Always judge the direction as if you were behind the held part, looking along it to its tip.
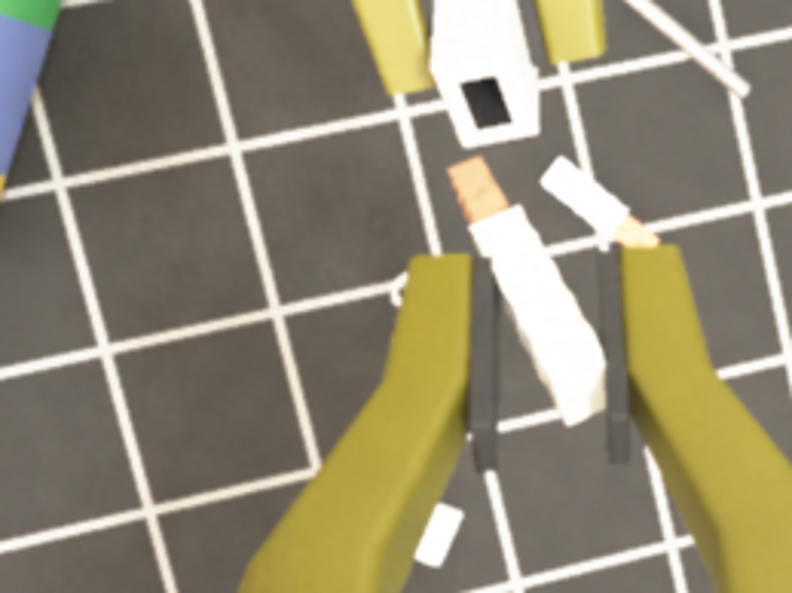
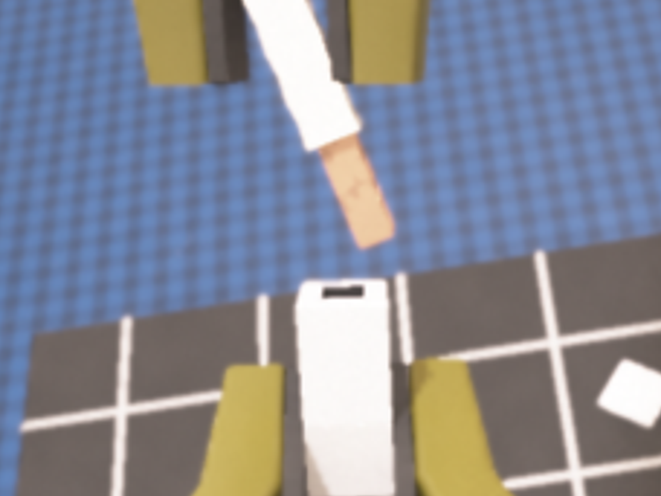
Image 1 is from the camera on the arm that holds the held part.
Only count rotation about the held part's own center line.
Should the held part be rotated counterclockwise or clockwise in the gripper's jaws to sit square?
Clockwise
